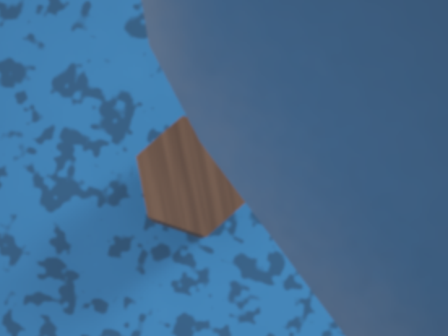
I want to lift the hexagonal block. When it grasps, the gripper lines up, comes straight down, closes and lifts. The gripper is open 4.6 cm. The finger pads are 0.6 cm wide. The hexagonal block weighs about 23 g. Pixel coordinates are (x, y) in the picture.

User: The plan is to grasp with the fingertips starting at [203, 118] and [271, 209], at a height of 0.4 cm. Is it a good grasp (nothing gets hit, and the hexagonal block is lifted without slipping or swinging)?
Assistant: No
